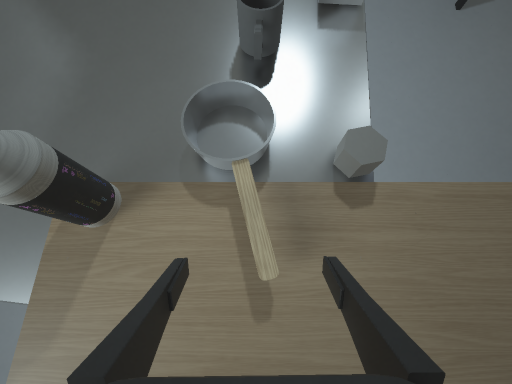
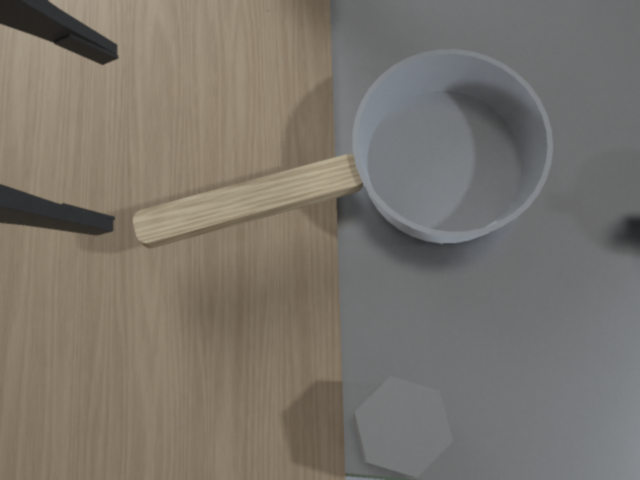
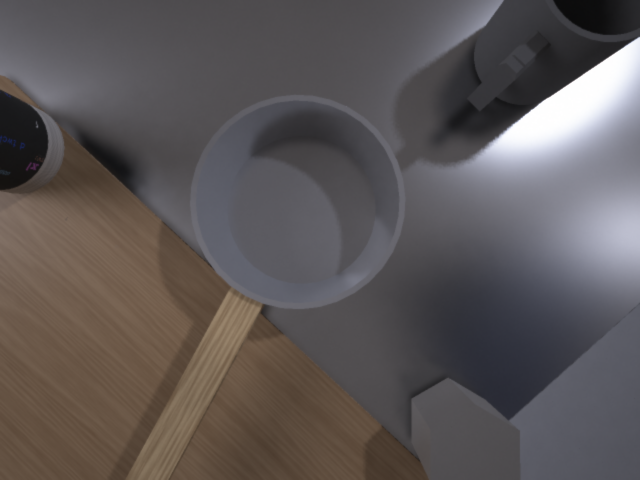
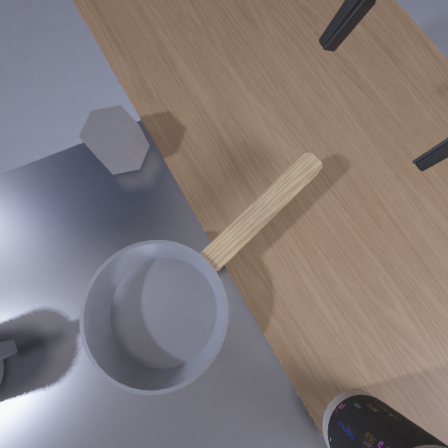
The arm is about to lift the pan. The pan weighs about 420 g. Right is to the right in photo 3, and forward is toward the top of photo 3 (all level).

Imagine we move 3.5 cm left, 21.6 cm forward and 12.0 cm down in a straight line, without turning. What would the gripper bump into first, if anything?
The bottle
